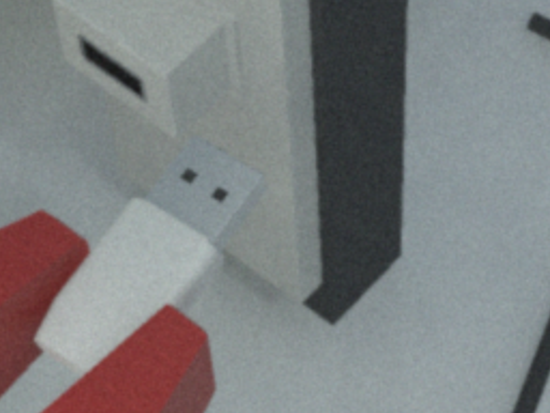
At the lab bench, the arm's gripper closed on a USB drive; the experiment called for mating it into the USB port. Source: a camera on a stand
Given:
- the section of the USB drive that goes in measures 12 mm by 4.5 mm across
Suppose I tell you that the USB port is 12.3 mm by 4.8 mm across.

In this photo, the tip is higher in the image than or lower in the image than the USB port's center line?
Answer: lower
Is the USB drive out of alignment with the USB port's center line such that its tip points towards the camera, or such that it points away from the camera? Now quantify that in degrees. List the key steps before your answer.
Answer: If it were straight, the USB drive would be seen about 68° from end-on
It's seen about 75° from end-on
Its rear end leans 75 - 68 = 7° away from the camera, so its tip points towards the camera
Answer: 7° towards
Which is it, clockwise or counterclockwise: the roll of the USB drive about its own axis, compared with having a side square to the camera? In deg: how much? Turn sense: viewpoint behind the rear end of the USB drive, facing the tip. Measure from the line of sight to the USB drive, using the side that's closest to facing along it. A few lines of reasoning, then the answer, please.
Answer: Across its tip, its midline runs from (197, 139) to (266, 181)
Square to the camera, that would run from (196, 133) to (266, 186)
So it's rolled about 24° counterclockwise
Answer: 24° counterclockwise
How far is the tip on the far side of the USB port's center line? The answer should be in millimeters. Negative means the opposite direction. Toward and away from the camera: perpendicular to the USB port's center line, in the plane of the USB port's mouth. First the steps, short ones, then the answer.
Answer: Tip at (231, 160), USB port at (112, 68)
Gap along the axis ≈ 9.3 mm
Pushed straight in, it lands at (276, 117)
Its miss has a component of 87.2 px towards the camera
Scale that way ≈ 2.67 px/mm
Offset = 87.2 / 2.67 = 32.7 mm
Answer: -32.7
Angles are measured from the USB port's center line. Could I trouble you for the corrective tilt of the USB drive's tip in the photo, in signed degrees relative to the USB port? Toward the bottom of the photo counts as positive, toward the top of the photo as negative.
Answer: +9°
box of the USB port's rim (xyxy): [81, 38, 143, 98]
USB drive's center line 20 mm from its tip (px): (144, 274)
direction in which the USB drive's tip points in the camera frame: [0.56, -0.78, 0.27]
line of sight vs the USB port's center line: 68°
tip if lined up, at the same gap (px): (69, 106)
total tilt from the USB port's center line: 11°
